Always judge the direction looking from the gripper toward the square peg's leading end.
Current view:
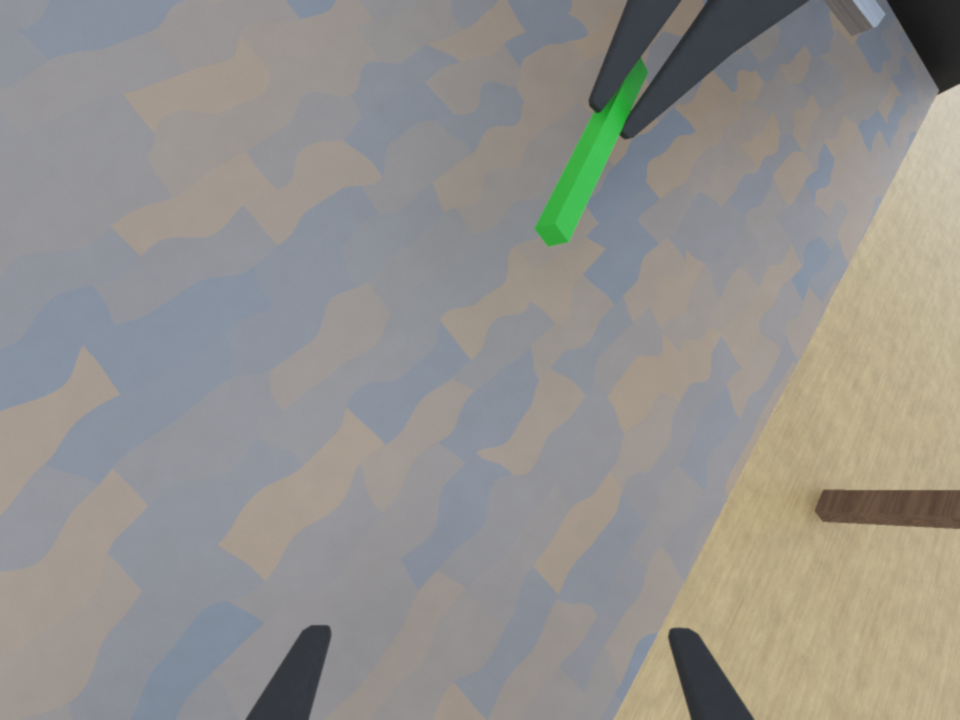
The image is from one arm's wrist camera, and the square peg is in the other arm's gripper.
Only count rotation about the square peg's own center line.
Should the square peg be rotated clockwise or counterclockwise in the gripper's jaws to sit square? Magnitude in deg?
clockwise, 17°
